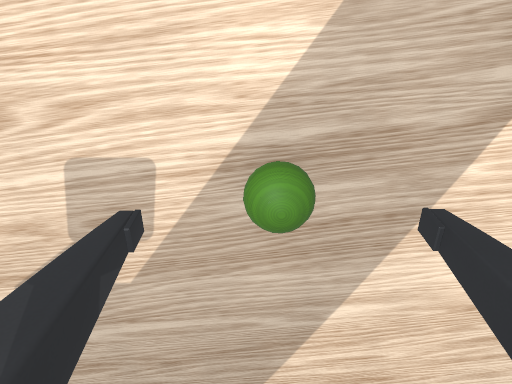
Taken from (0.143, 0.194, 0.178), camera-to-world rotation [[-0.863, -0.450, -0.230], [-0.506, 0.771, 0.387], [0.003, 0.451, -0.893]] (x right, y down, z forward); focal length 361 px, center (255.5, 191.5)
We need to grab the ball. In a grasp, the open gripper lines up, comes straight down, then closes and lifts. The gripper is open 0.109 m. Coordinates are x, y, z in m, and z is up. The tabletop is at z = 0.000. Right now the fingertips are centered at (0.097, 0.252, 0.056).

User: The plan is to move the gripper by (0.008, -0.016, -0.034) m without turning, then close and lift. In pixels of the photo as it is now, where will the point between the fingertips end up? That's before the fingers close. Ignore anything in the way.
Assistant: (280, 147)

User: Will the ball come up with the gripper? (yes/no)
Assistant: no

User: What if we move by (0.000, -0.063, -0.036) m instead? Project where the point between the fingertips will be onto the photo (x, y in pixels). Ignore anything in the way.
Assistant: (356, 62)

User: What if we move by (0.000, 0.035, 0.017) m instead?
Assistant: (235, 308)

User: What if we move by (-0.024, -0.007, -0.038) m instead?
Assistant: (324, 190)

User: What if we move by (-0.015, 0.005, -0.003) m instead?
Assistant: (304, 241)
